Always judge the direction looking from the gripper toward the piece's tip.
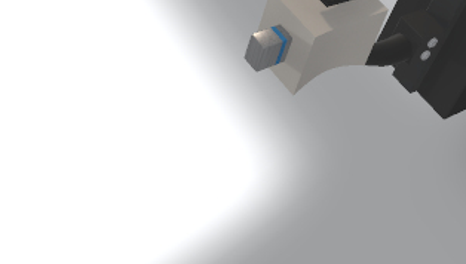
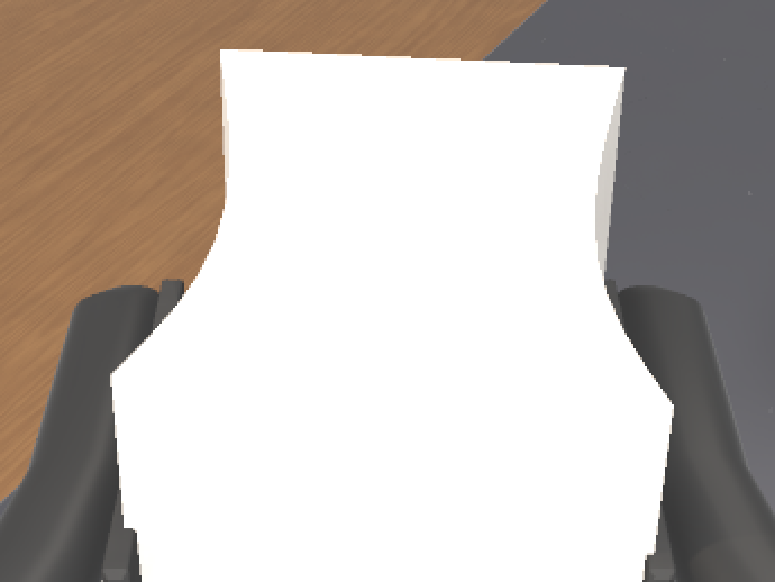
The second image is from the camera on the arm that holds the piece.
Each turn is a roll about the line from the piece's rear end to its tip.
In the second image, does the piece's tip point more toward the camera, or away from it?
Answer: away
